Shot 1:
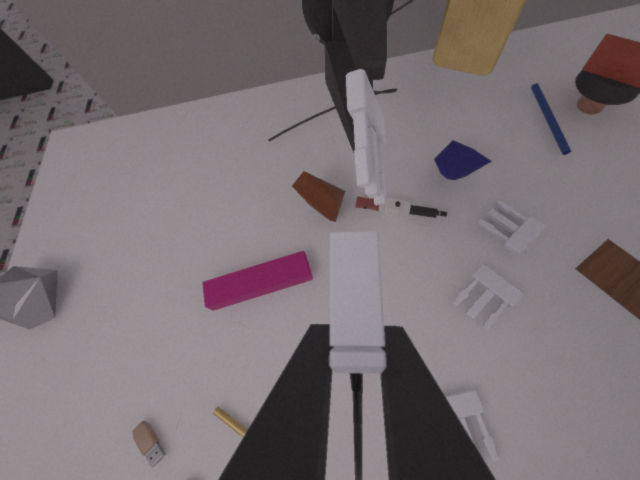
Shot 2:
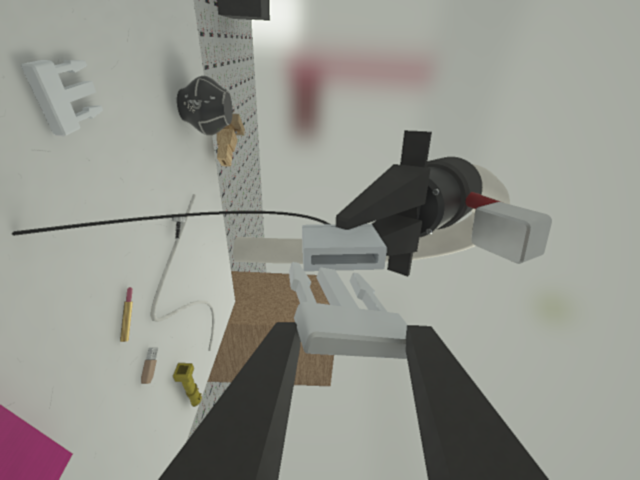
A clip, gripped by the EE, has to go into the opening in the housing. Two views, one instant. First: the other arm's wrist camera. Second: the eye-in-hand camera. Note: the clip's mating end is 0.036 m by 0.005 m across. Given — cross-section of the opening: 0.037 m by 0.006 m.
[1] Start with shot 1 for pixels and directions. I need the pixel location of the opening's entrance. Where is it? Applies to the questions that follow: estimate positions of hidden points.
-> [353, 255]
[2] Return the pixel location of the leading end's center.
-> [372, 195]
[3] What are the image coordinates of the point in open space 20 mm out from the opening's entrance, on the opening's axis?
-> [352, 205]
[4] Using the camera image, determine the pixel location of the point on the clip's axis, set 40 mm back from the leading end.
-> [367, 109]
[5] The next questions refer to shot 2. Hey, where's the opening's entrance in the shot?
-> [344, 259]
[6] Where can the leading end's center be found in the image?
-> [325, 272]
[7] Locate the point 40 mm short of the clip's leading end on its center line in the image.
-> [360, 335]
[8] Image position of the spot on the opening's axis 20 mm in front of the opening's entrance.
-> [350, 277]
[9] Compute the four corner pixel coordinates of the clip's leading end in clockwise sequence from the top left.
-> [291, 261], [359, 273], [355, 282], [288, 272]
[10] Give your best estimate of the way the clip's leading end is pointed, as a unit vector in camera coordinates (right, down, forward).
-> [-0.26, -0.41, 0.87]
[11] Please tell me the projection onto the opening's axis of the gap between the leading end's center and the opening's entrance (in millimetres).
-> 31.0 mm
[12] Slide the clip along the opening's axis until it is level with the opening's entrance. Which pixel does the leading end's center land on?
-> [320, 244]
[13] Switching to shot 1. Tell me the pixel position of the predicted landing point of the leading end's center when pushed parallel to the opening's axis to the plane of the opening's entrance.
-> [376, 265]
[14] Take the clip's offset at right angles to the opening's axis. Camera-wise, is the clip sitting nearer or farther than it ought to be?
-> farther
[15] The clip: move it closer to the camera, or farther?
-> Closer
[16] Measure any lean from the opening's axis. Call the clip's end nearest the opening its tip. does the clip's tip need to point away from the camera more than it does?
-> no
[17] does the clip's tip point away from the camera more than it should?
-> yes
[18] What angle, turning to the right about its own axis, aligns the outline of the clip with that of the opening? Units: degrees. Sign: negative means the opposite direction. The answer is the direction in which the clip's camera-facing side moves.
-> 18
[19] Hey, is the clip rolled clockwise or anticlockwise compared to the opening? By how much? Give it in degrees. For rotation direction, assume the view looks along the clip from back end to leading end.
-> Clockwise, 18 degrees
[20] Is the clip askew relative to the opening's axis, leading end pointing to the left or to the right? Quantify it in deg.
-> Right, 1 degree
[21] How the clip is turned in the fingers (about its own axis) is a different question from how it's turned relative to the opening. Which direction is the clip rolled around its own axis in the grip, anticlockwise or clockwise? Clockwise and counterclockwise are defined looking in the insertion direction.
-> Clockwise
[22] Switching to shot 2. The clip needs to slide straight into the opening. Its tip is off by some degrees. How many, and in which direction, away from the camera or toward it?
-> 4 degrees, toward the camera.
